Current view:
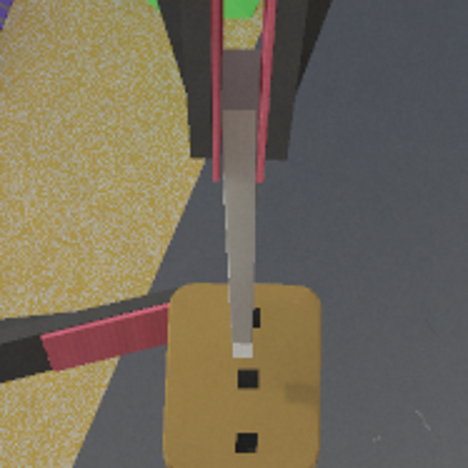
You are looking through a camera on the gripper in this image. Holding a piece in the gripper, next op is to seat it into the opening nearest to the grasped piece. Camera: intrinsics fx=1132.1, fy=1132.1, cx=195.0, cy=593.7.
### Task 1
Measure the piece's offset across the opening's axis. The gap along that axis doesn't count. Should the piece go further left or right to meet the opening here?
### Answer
right
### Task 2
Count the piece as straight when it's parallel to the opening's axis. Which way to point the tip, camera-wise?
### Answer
Away from the camera.
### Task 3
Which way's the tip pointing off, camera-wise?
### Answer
Toward the camera.
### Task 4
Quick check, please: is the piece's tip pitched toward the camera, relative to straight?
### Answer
Yes
